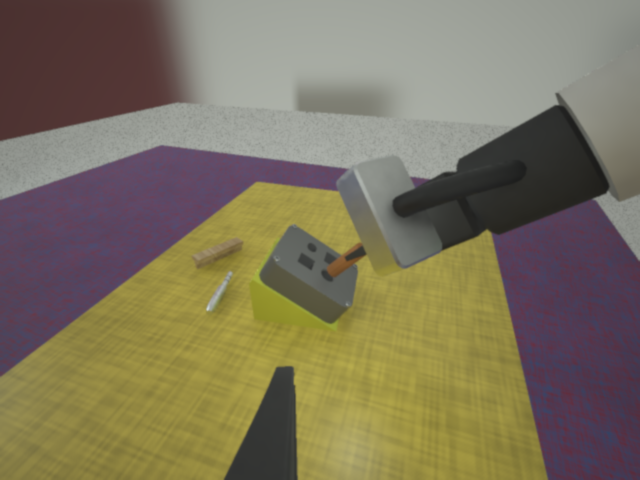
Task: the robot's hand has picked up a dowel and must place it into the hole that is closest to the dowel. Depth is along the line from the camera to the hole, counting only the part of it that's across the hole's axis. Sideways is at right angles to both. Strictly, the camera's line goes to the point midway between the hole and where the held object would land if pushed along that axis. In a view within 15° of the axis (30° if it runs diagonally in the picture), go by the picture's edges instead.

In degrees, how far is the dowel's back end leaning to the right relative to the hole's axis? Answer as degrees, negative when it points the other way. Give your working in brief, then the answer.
Tip at x=332, y=271
10 mm back along its center line: x=338, y=266
If it were straight, that would be at x=337, y=265
The difference has a component of 1.7 px to the right
At about 1.02 px/mm, that's 1.7 / 1.02 = 1.7 mm
Its back end leans asin(1.7 / 10) = 10° that way, so its tip points to the left
=> 10
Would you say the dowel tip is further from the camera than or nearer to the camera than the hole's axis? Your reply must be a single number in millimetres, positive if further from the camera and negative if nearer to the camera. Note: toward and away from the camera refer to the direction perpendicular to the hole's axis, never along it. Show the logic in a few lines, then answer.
Tip at x=332, y=271, hole at x=328, y=275
Gap along the axis ≈ 7.7 mm
Pushed straight in, it lands at x=328, y=275
Its miss has a component of 0.5 px nearer to the camera
Scale that way ≈ 0.58 px/mm
Offset = 0.5 / 0.58 = 0.9 mm
=> -0.9
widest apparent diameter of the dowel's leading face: 14 px
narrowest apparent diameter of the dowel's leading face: 8 px
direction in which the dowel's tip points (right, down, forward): [-0.62, 0.54, 0.57]
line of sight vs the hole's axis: 54 degrees
